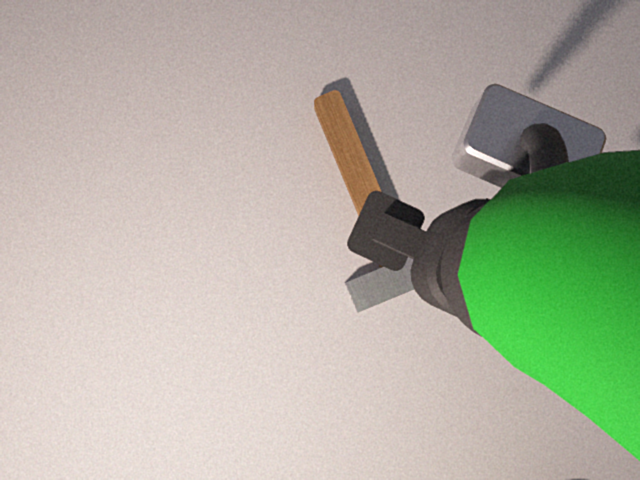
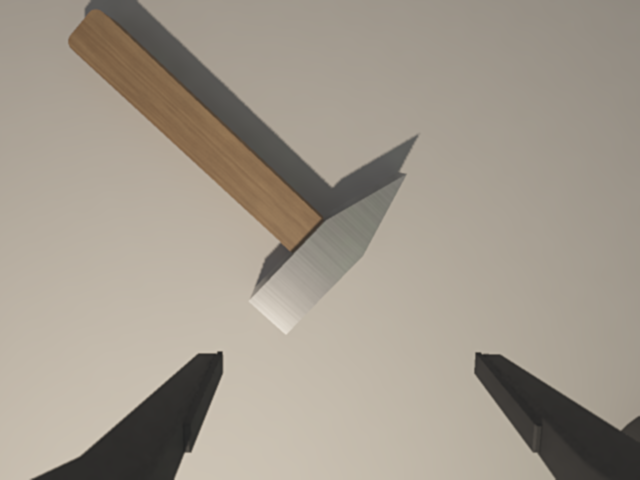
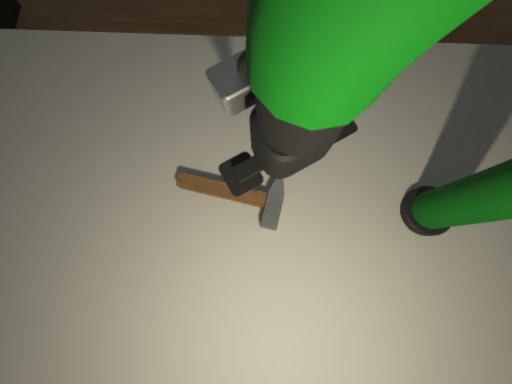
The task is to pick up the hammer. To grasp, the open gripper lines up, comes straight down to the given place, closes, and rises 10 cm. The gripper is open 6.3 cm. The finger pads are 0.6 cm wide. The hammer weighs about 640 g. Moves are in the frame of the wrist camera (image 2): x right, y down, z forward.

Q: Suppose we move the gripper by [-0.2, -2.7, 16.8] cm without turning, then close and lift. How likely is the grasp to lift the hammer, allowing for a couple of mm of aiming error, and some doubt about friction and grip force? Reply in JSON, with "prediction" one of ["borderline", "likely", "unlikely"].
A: {"prediction": "borderline"}

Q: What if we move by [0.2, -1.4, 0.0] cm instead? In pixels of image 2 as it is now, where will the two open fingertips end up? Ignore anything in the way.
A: [232, 306] and [483, 308]

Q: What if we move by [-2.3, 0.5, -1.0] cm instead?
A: [115, 395] and [387, 395]
